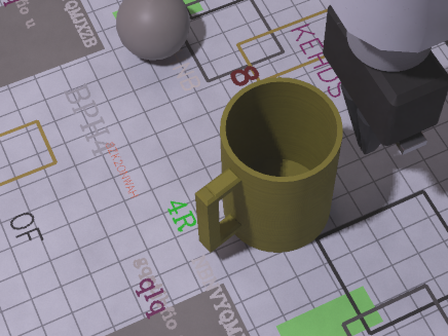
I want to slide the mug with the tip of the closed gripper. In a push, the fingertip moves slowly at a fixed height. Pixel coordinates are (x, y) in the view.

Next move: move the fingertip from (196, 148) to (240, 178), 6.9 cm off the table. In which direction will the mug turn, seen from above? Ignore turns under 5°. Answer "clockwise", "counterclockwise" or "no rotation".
counterclockwise
